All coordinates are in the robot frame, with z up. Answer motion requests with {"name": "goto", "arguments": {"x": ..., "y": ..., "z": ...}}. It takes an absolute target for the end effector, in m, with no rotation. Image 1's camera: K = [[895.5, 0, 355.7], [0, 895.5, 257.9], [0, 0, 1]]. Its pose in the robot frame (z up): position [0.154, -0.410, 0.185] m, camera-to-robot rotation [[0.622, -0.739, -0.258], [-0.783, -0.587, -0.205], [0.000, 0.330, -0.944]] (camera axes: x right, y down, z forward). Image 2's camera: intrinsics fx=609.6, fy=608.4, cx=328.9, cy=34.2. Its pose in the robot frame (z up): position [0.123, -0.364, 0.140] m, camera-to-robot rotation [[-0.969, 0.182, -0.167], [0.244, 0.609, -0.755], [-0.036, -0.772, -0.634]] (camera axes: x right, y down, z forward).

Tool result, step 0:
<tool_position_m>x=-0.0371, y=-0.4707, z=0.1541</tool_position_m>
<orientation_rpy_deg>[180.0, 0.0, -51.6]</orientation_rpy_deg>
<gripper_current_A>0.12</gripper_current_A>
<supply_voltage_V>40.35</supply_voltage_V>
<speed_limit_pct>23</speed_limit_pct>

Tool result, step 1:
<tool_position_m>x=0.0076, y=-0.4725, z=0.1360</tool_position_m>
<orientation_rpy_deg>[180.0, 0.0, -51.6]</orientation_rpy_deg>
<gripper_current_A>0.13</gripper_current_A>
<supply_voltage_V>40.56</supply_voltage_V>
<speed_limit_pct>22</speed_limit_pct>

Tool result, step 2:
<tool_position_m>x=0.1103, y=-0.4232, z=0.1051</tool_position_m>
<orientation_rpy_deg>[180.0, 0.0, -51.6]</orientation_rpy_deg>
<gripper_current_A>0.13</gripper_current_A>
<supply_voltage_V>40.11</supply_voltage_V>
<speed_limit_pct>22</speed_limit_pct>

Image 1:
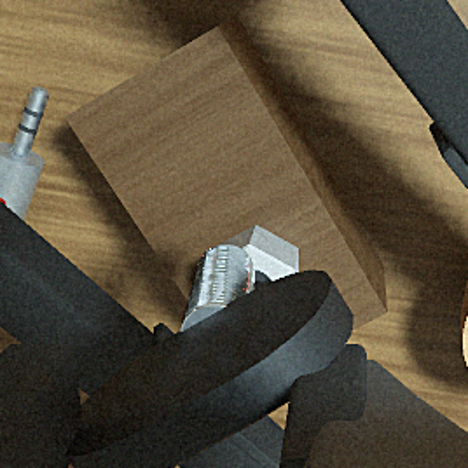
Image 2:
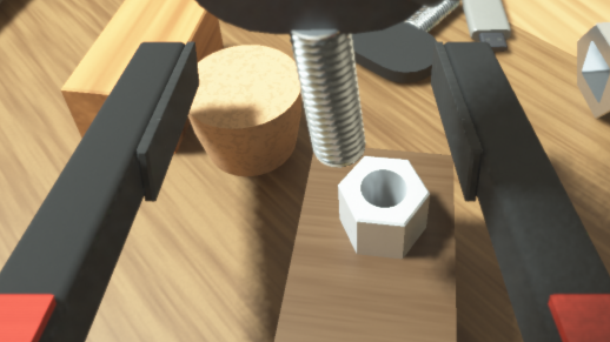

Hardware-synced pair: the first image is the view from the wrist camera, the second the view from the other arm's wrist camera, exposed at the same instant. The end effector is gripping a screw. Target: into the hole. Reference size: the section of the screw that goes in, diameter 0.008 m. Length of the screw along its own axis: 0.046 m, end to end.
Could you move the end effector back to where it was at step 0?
{"name": "goto", "arguments": {"x": -0.0371, "y": -0.4707, "z": 0.1541}}
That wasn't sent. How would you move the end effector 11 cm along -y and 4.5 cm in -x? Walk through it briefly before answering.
Now at x=0.1103, y=-0.4232, z=0.1051
Move by x=-0.0450, y=-0.1100, z=0.0000
x: 0.1103 - 0.0450 = 0.0653
y: -0.4232 - 0.1100 = -0.5332
z: 0.1051 + 0.0000 = 0.1051
So: {"name": "goto", "arguments": {"x": 0.0653, "y": -0.5332, "z": 0.1051}}
